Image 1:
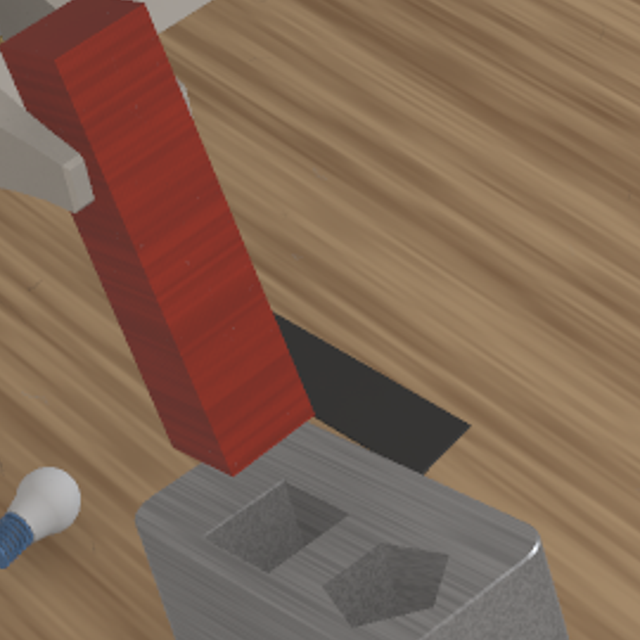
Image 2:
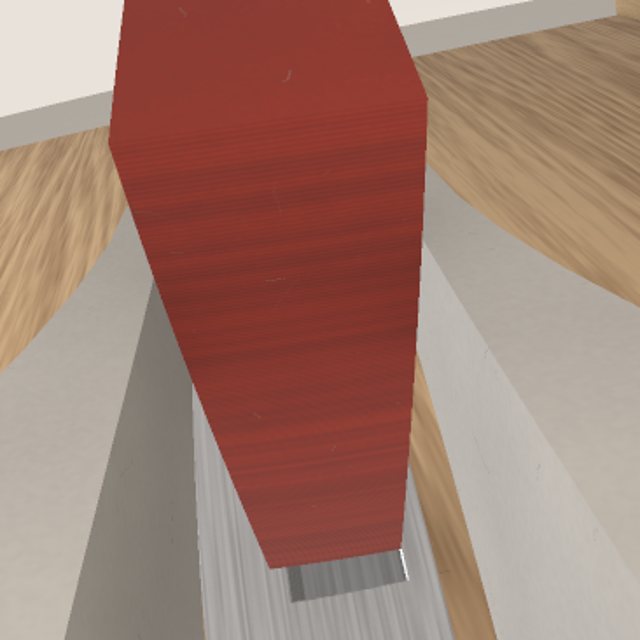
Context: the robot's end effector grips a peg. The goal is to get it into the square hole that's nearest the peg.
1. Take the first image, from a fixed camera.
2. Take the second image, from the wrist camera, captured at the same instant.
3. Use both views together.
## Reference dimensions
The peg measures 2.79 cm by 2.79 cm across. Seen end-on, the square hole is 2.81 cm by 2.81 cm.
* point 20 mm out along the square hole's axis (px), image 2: (329, 510)
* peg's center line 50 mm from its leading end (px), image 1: (174, 268)
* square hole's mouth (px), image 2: (339, 540)

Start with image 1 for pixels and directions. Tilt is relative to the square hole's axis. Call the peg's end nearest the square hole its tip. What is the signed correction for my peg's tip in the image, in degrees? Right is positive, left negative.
-5°

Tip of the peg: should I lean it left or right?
Left.
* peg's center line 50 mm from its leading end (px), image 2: (308, 393)
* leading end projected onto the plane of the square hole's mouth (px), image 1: (272, 523)

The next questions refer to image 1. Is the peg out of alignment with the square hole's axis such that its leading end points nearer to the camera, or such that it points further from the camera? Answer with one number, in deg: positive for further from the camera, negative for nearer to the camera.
-1
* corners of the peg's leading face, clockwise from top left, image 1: (172, 448), (253, 388), (315, 415), (233, 477)
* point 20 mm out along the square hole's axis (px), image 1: (255, 460)
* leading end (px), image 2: (326, 501)

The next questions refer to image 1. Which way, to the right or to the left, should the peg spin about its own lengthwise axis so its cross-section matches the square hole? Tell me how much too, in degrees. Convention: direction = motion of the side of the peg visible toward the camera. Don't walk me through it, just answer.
right, 1°

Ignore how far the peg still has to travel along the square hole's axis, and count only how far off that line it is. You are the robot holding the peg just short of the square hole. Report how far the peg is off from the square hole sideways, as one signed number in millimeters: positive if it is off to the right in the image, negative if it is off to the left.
-1 mm

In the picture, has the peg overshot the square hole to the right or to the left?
It has overshot to the left.
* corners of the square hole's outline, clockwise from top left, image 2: (277, 502), (383, 481), (406, 579), (292, 601)
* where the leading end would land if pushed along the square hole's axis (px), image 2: (340, 545)
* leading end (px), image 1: (243, 431)

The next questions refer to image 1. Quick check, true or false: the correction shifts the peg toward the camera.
True

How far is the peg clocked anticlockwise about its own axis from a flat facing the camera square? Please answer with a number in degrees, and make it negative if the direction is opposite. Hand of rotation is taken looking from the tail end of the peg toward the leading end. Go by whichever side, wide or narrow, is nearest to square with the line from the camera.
25
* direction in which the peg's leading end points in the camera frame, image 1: [0.36, 0.89, 0.28]
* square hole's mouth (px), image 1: (276, 524)
